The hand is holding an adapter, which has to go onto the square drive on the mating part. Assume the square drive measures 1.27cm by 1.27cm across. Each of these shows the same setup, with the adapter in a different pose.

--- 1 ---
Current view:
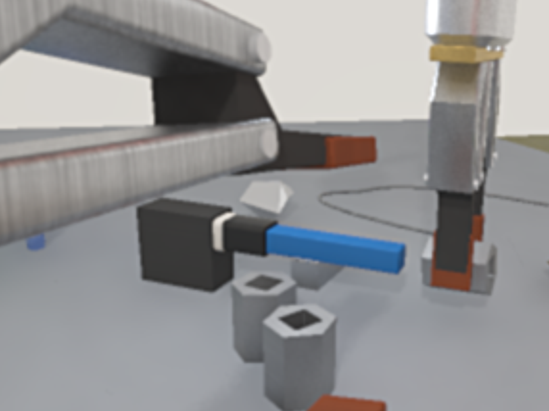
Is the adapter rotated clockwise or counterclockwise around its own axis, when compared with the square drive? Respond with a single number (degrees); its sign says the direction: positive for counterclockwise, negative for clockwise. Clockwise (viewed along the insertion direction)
0
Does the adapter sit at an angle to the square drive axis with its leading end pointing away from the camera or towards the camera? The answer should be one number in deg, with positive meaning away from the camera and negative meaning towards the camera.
8

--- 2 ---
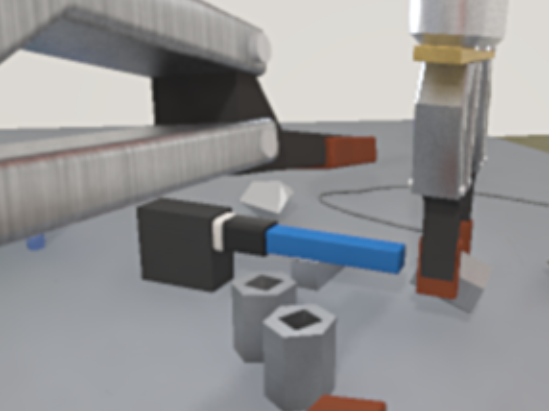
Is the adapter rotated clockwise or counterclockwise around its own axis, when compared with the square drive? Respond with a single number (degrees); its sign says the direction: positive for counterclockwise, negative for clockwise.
0
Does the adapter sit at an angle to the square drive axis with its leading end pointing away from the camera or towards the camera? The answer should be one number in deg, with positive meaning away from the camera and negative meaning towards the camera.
-11
